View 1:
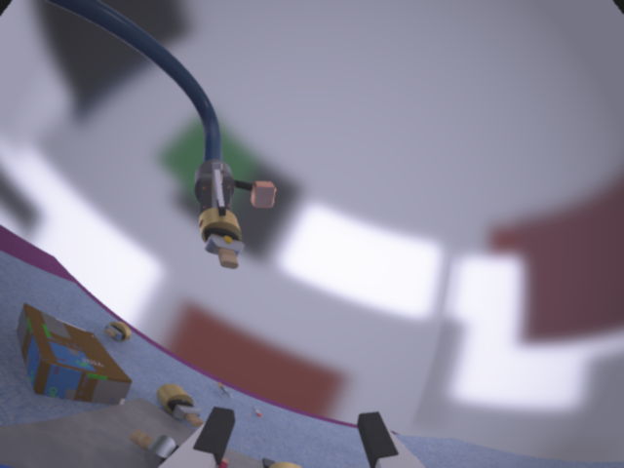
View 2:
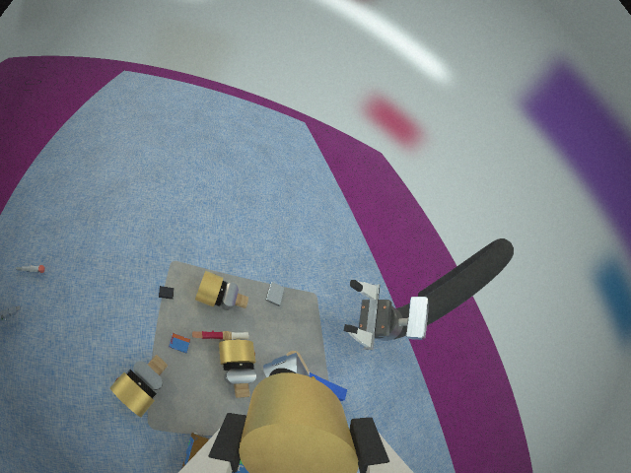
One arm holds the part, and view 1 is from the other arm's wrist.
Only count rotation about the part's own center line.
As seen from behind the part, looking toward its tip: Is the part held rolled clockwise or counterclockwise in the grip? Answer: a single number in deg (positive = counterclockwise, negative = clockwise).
+26

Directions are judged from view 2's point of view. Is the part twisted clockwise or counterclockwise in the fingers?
Counterclockwise

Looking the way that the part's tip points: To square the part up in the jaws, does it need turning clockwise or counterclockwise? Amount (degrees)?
Clockwise, 26°

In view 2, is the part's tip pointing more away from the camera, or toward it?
Away
